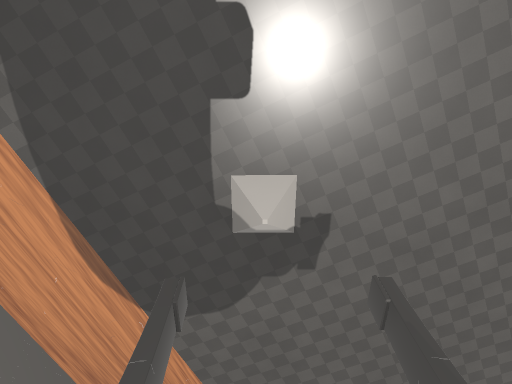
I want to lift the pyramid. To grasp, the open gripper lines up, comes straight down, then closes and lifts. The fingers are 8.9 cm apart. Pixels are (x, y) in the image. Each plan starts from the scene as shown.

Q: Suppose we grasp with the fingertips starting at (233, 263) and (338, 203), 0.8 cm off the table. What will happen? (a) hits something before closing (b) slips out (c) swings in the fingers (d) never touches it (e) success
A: b

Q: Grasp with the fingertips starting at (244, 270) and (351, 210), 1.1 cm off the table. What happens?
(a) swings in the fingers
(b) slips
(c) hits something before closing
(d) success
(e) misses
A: e

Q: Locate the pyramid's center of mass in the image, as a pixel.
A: (264, 209)
